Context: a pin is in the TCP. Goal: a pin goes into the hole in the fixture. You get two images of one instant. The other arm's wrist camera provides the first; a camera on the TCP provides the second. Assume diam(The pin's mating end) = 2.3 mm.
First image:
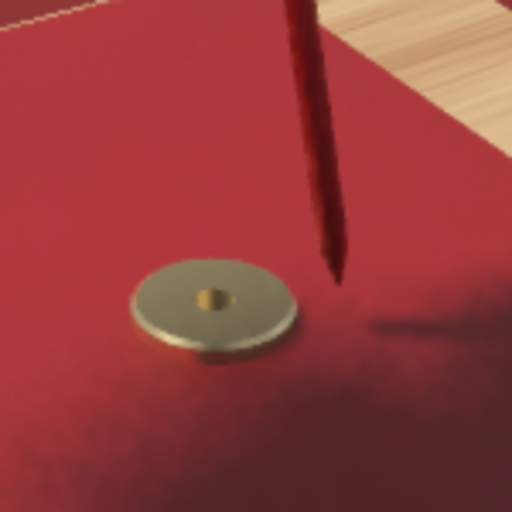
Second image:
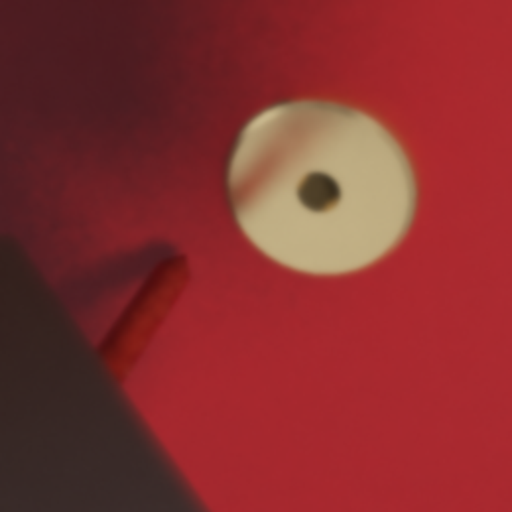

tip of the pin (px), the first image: [338, 284]
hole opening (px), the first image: [213, 299]
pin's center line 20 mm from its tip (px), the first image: [307, 53]
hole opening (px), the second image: [318, 192]
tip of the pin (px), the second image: [184, 256]
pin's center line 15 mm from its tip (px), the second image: [122, 346]
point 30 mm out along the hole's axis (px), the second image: [150, 425]
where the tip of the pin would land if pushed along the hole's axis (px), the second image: [195, 243]
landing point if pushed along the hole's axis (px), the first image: [337, 307]
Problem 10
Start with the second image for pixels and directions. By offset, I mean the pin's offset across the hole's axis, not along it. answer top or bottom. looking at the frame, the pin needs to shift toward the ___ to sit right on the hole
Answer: top
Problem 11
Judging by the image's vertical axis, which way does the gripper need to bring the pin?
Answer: Up
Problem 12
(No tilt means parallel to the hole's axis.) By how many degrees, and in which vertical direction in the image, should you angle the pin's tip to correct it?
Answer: 4.7° up
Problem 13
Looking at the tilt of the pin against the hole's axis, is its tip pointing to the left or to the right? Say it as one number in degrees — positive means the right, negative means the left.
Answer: -7.0
